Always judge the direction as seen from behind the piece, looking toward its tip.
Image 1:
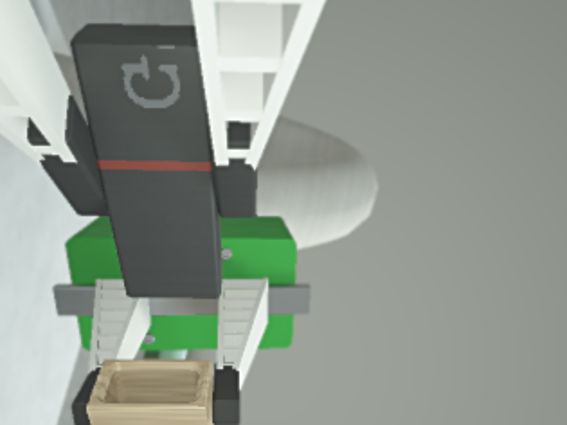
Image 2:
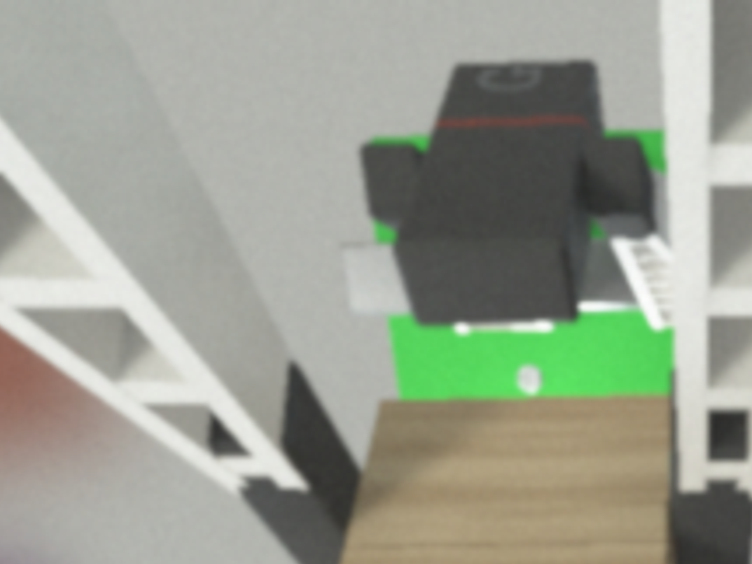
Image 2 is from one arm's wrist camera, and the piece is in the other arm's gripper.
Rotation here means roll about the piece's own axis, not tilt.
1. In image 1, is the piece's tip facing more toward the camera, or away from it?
away
